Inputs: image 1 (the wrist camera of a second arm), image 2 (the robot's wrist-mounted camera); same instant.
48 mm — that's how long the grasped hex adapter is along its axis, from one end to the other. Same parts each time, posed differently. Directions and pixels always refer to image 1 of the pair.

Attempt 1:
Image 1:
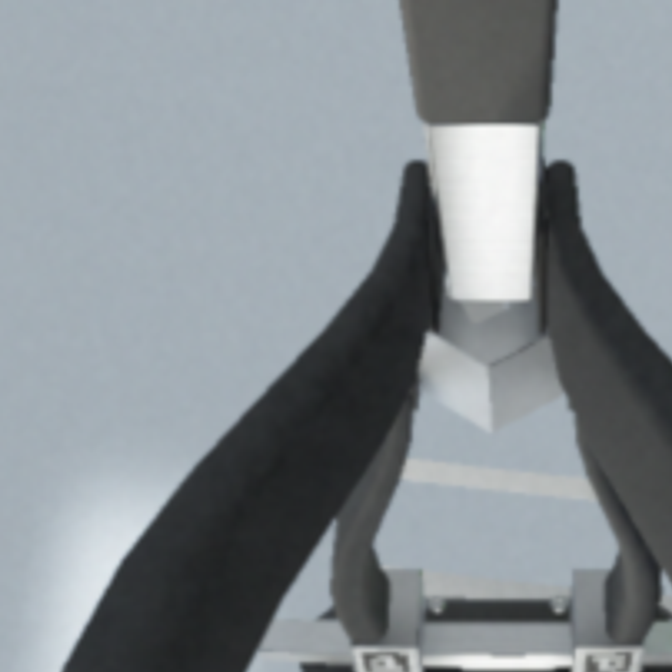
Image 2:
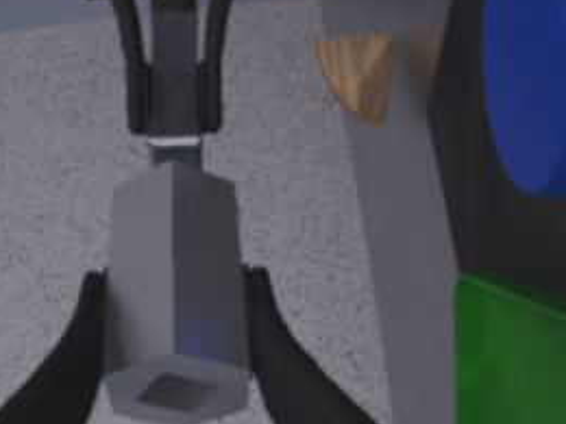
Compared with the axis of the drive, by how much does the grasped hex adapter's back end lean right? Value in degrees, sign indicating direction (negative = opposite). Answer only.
0
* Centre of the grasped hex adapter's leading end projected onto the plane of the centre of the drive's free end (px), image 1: (489, 243)

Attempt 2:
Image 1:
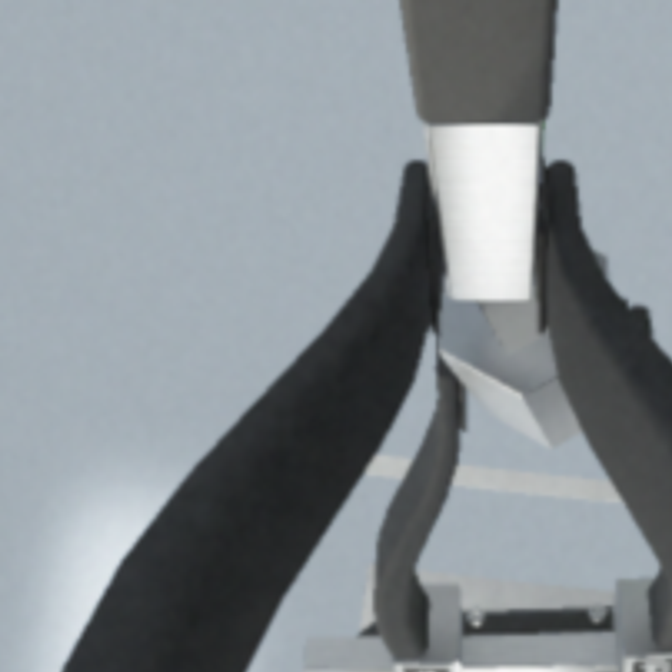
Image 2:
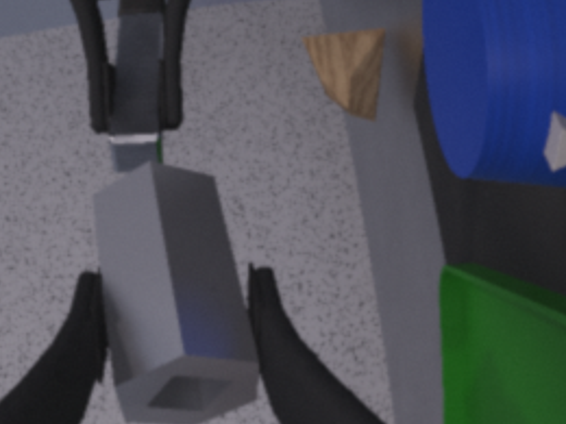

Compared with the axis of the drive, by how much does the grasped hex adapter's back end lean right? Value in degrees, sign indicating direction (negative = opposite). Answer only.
8
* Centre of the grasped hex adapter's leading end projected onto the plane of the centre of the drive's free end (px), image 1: (524, 265)

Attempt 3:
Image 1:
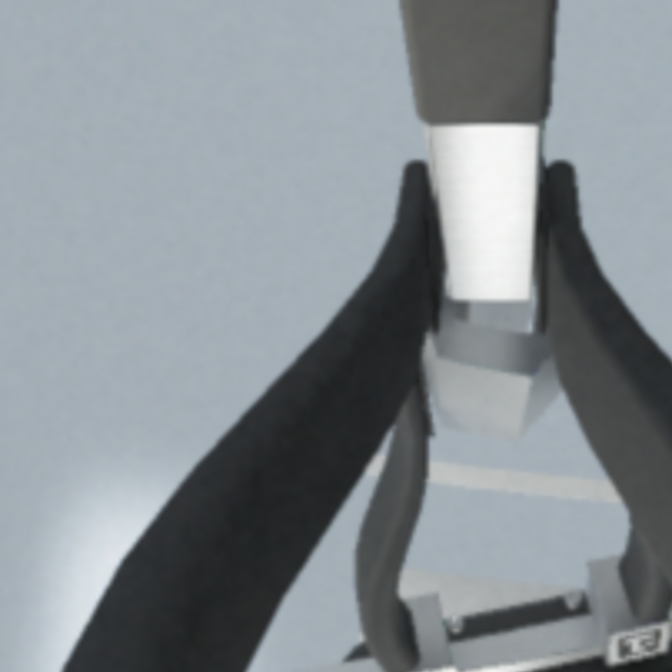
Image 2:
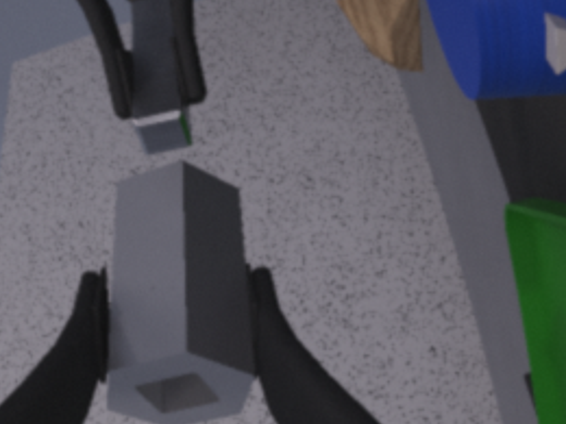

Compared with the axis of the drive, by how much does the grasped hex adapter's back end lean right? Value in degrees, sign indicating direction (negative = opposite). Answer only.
-2
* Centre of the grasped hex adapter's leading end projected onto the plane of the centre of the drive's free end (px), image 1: (499, 243)

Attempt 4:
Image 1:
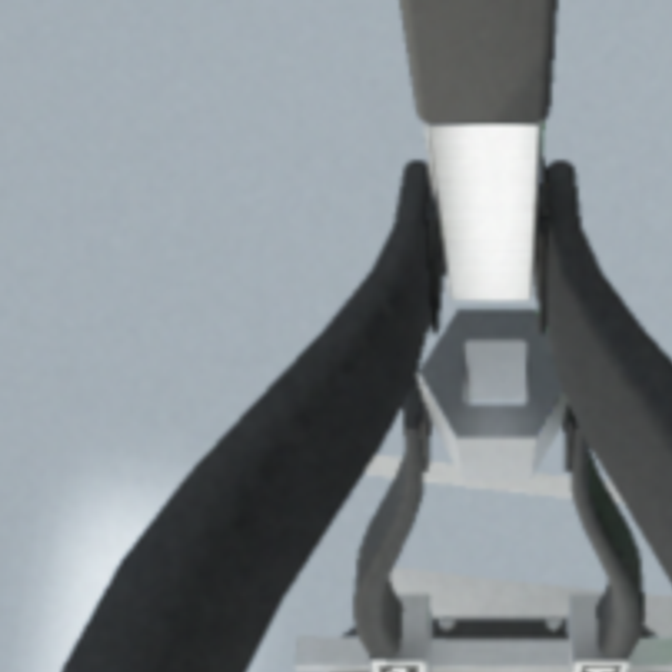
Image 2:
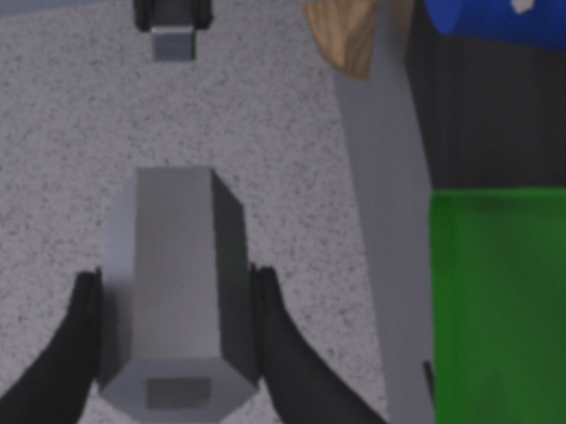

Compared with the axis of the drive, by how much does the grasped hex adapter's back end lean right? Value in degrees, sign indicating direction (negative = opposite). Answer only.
0
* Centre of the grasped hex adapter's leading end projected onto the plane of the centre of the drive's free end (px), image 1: (491, 260)

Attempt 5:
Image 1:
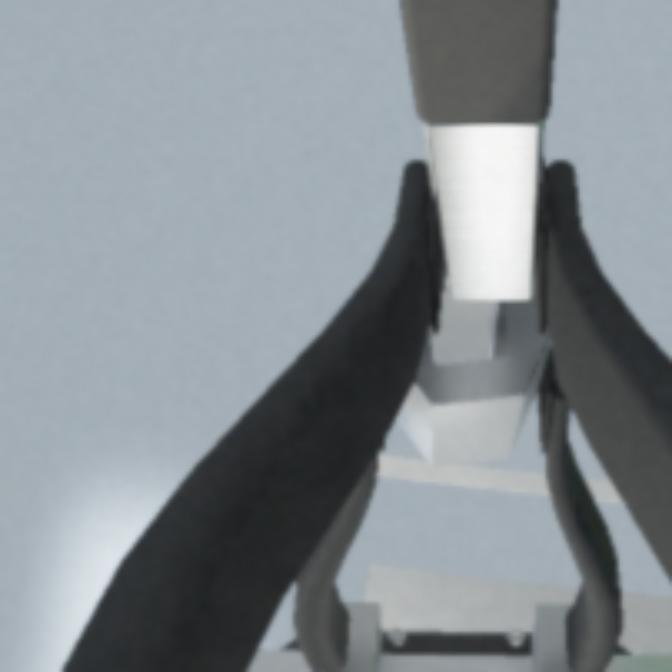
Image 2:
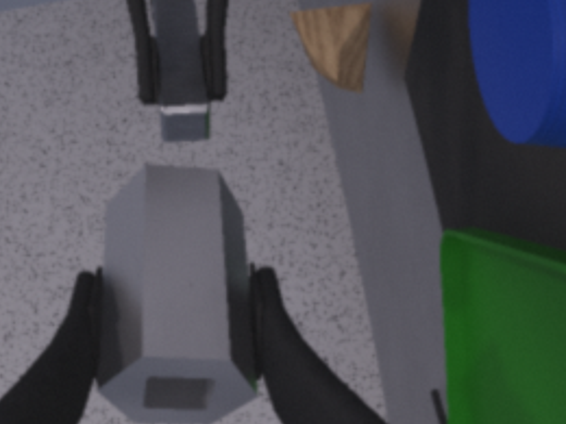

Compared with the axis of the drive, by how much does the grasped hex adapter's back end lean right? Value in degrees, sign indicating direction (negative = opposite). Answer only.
-3
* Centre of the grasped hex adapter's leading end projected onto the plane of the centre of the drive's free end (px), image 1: (461, 268)

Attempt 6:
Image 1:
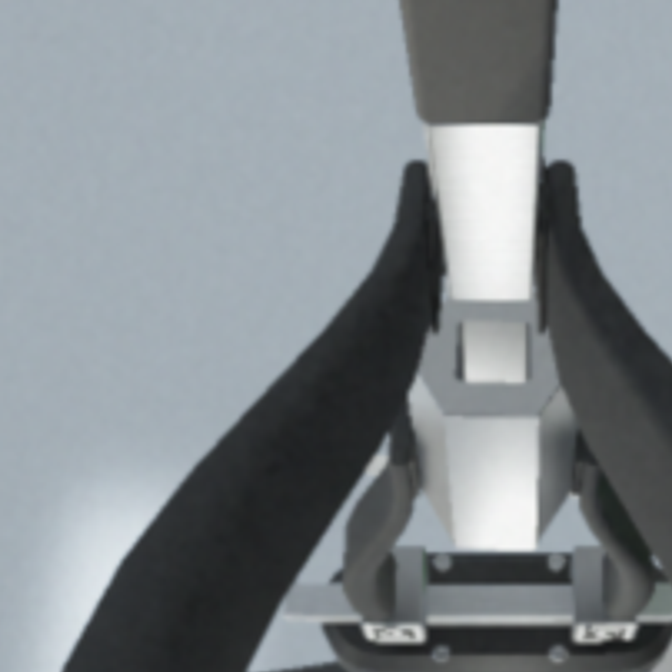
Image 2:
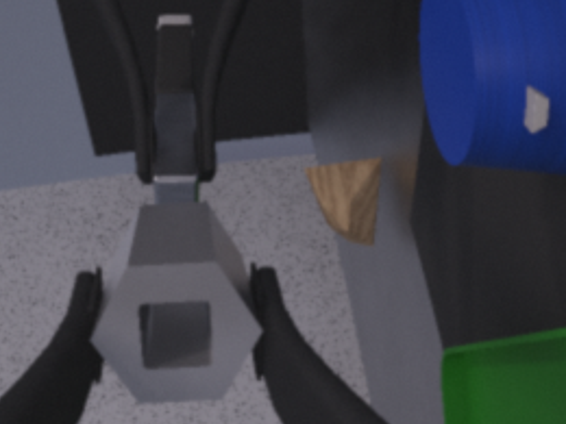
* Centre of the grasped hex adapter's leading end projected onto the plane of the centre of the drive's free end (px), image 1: (490, 287)
